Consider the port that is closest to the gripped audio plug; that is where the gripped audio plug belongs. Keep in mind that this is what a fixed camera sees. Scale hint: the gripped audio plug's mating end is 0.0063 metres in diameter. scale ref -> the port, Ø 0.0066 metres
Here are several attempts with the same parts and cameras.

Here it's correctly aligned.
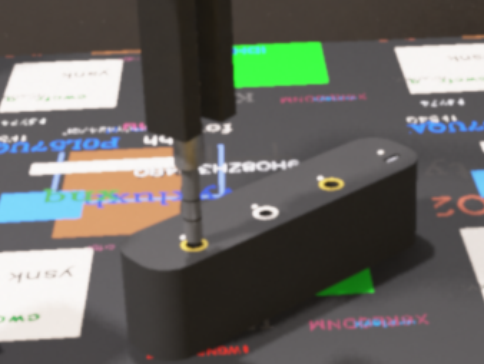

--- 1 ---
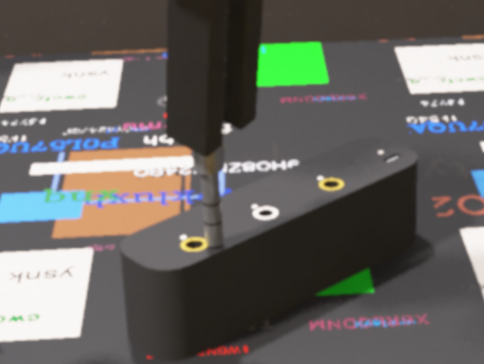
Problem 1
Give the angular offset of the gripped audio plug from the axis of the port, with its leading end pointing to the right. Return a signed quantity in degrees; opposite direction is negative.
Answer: 0.9
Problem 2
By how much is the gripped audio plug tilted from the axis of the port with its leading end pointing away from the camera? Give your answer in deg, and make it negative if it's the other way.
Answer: 1.1
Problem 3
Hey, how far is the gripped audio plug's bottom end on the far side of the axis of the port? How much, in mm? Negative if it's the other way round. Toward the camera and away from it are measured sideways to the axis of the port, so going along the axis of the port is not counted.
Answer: -2.0

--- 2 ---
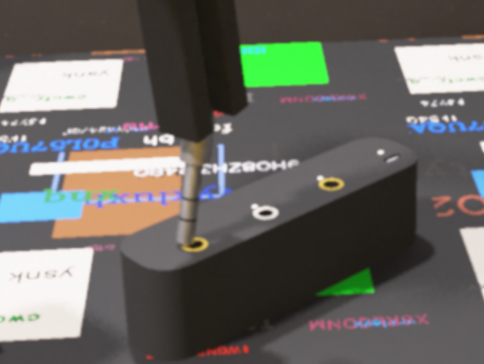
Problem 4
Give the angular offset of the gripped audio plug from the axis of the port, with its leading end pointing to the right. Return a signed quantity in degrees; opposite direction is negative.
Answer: -9.8
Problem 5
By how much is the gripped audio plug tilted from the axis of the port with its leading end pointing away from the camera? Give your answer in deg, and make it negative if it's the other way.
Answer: -9.7
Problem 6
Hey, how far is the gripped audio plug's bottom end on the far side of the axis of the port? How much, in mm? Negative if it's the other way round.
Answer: -0.2

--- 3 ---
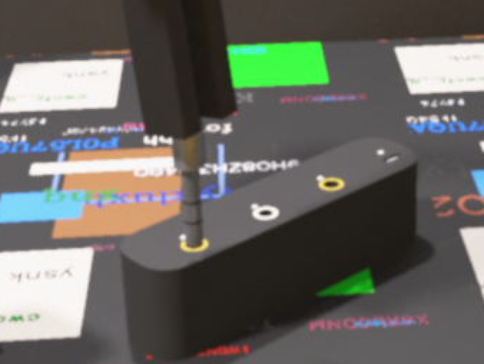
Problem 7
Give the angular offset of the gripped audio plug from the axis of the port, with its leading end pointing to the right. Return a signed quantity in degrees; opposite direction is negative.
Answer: 0.1
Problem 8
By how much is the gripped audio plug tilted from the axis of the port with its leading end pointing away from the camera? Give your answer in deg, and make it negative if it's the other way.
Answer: -0.3
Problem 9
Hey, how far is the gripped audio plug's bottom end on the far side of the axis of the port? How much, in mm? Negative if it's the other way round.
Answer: -11.2

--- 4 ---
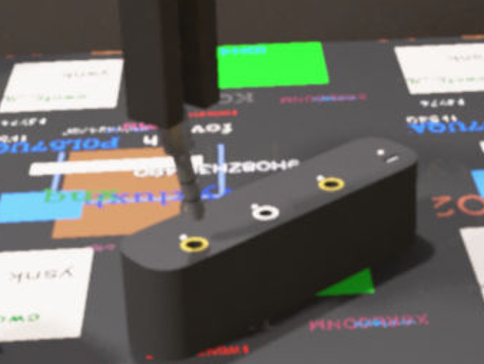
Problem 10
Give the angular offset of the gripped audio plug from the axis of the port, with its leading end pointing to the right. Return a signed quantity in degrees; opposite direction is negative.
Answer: 9.2
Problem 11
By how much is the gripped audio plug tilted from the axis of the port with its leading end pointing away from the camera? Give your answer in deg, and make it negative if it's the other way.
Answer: 8.7
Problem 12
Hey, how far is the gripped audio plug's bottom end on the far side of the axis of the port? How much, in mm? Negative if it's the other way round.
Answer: 0.8

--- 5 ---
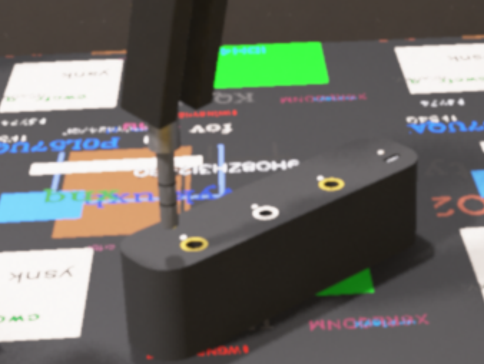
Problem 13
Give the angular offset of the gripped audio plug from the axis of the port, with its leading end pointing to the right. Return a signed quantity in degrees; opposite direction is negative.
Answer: 0.0
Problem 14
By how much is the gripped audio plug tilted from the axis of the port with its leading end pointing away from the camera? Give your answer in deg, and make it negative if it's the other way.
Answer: 0.0
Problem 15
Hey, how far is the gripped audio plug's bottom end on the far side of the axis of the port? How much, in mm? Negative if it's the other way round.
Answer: -5.4

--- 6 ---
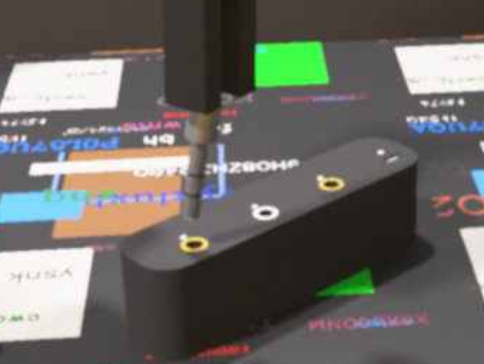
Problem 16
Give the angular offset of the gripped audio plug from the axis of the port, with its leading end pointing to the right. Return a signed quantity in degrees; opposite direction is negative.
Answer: -9.8
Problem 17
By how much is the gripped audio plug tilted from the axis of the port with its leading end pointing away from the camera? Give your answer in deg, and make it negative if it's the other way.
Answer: -0.9
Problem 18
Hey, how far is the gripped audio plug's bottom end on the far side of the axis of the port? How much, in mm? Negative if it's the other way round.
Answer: -1.2

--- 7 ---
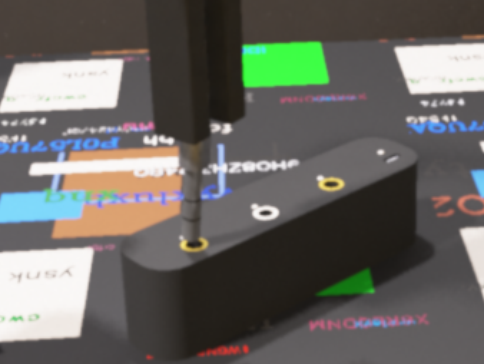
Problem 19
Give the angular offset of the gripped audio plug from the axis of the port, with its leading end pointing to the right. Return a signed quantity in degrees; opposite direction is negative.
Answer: -4.8
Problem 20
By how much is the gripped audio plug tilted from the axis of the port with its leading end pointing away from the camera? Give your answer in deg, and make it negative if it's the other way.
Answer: 4.0
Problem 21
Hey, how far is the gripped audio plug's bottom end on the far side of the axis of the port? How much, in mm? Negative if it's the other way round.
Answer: -1.3
